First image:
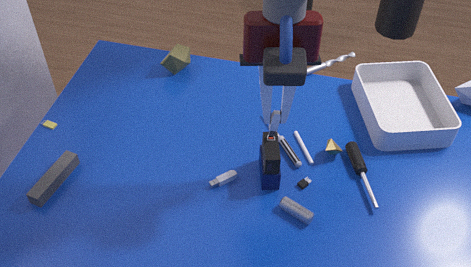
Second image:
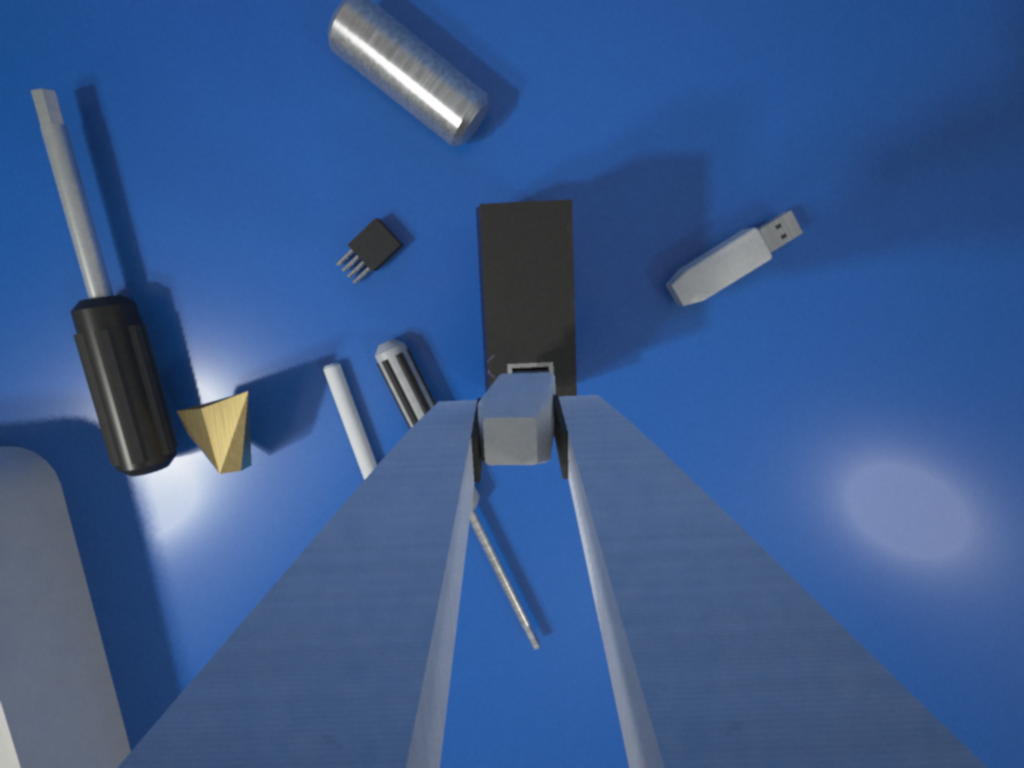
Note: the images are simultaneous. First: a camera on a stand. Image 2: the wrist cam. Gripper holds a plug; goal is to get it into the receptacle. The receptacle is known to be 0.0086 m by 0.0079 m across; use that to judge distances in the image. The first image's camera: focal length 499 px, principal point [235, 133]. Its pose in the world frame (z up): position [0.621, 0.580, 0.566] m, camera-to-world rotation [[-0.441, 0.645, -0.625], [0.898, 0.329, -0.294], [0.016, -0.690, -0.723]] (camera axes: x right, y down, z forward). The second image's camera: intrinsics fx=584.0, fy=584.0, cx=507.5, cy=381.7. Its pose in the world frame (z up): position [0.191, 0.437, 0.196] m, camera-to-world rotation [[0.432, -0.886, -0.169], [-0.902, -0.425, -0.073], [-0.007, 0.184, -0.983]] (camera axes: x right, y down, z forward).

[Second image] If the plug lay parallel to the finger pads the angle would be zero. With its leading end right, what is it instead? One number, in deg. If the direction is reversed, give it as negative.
+6
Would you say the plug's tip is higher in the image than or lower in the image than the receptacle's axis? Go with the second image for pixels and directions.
higher
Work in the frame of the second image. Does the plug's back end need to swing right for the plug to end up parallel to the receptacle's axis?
yes
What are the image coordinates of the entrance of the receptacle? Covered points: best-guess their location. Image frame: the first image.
[271, 137]
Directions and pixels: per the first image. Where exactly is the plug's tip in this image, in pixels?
[271, 134]
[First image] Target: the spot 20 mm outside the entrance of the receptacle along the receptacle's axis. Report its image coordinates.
[272, 127]
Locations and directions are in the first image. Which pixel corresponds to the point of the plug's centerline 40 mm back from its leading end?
[276, 113]
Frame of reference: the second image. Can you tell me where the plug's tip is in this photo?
[531, 387]
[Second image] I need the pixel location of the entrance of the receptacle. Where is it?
[531, 384]
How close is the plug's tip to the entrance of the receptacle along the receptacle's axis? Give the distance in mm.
7.2 mm
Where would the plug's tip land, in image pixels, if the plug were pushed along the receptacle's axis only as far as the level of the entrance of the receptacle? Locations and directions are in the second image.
[530, 381]
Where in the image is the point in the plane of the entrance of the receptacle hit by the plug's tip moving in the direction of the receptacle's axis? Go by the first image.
[271, 137]
